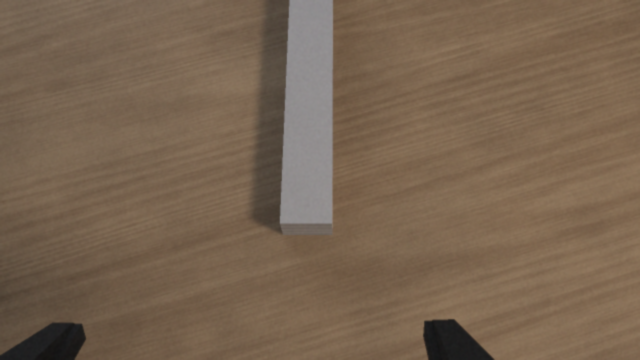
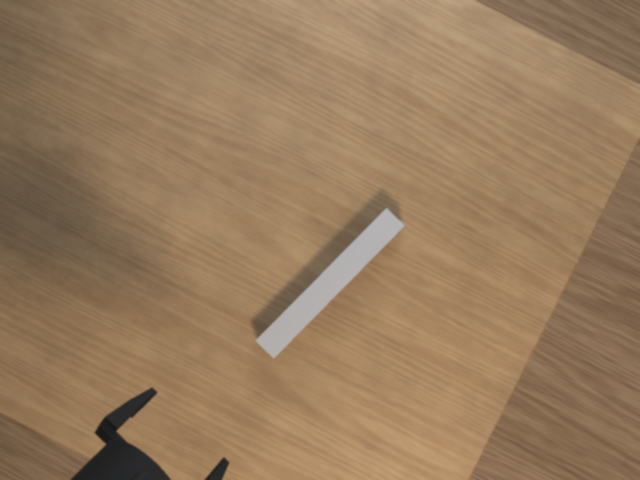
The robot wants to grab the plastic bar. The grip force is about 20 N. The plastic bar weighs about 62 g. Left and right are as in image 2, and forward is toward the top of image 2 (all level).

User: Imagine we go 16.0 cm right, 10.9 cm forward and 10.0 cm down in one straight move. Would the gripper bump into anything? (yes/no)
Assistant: no
